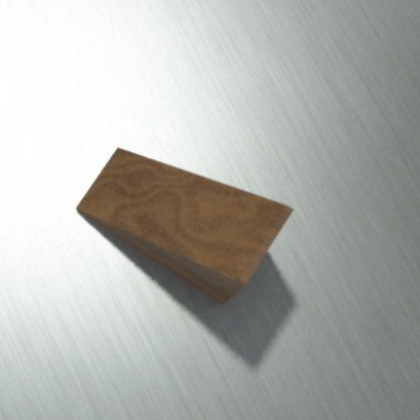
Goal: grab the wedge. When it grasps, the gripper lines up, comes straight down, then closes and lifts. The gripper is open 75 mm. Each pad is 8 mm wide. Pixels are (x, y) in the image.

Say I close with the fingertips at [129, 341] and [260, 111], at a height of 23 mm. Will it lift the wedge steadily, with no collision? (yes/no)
yes
